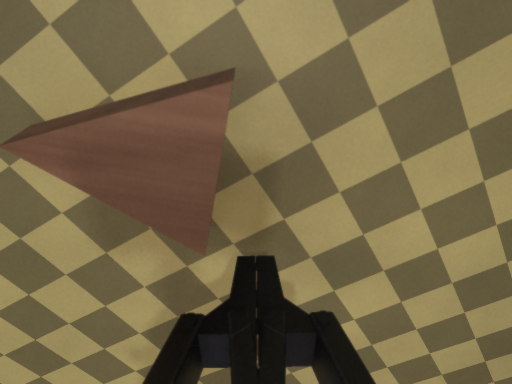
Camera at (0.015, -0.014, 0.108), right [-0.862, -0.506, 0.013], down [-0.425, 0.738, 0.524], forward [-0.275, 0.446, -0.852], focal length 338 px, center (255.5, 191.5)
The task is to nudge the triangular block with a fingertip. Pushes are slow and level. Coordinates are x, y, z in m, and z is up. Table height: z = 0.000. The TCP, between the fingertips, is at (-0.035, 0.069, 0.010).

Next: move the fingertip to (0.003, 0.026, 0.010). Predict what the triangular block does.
It slides, and turns counterclockwise by about 10° (seen from above).
